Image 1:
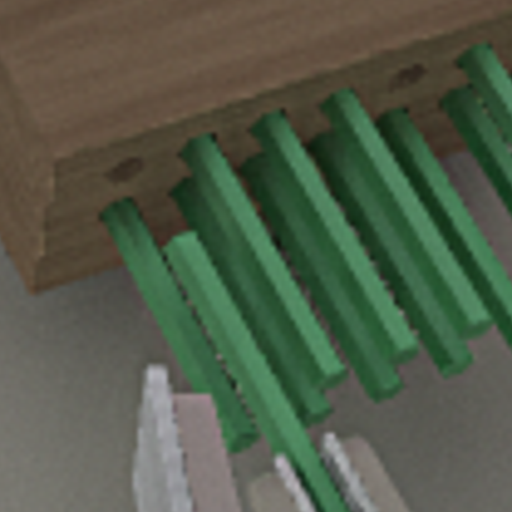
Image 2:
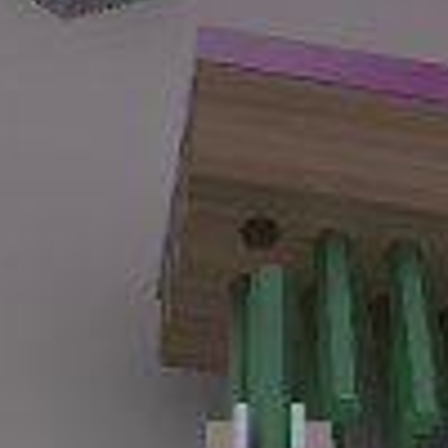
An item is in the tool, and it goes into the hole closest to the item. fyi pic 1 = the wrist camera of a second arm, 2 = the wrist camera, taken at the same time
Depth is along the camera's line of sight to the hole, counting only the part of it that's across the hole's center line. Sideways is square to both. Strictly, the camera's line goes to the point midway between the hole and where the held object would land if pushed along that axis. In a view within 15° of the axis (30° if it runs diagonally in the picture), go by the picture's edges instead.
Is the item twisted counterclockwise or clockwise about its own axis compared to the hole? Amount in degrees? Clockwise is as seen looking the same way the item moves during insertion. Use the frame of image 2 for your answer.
Unclear from this view: probably between 16 degrees clockwise and 17 degrees counterclockwise. I'd look again from closer, or from another side.
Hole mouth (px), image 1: (127, 169)
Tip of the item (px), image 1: (180, 241)
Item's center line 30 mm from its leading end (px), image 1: (302, 464)
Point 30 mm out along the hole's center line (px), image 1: (244, 383)
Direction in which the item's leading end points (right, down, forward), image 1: [-0.36, -0.82, 0.44]
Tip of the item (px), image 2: (269, 277)
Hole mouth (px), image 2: (260, 233)
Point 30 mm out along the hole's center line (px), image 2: (259, 380)
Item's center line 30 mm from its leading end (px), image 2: (269, 439)
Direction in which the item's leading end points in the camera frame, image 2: [0.00, -0.63, 0.78]
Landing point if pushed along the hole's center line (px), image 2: (269, 225)
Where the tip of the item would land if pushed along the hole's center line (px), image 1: (135, 160)
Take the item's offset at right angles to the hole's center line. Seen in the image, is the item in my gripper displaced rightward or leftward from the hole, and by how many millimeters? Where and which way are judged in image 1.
Rightward, 1.3 mm
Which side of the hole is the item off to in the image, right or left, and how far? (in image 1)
Right, 1.3 mm
